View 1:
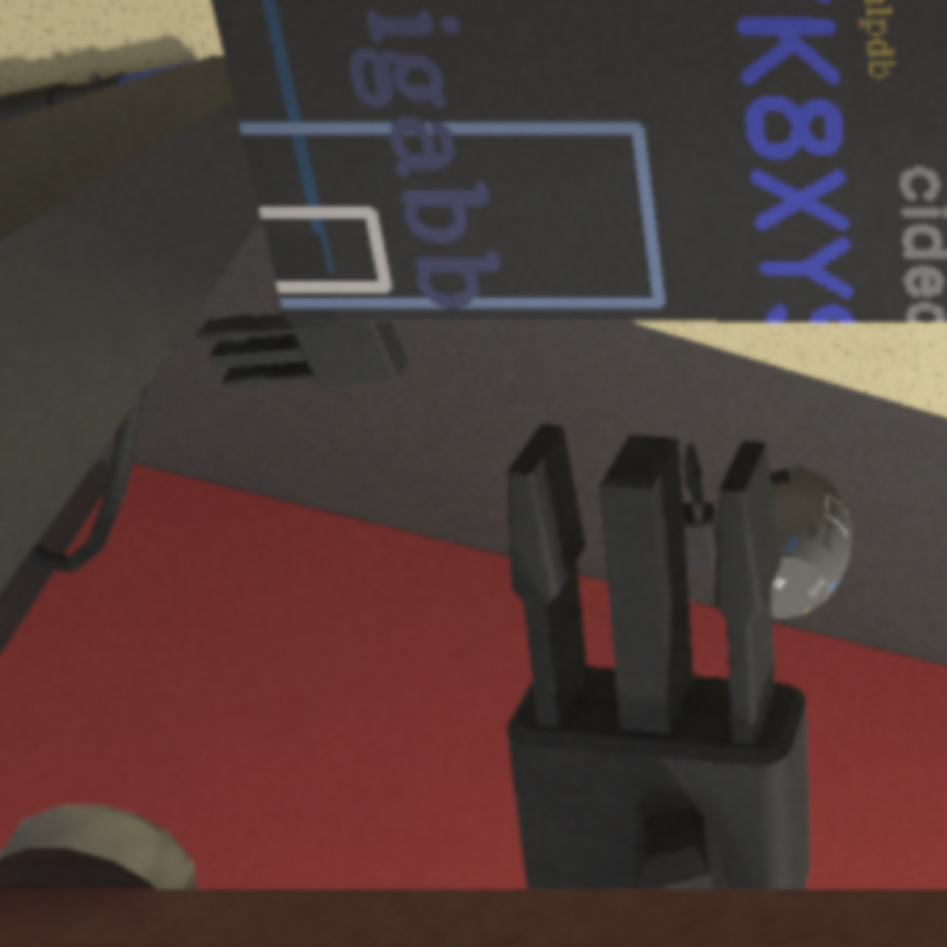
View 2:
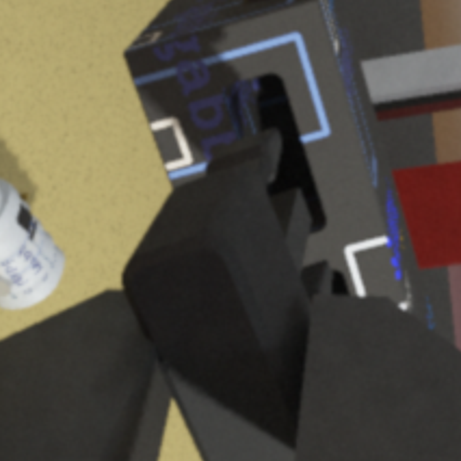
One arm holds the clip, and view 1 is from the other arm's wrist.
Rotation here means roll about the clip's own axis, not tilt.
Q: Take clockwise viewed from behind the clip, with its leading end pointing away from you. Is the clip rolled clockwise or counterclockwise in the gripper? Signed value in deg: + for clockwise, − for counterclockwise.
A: -21
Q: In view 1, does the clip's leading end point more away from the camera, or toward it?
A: toward
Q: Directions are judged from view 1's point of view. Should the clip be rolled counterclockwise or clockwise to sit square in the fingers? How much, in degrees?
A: counterclockwise, 21°
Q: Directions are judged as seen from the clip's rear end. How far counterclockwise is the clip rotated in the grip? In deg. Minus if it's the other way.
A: 21
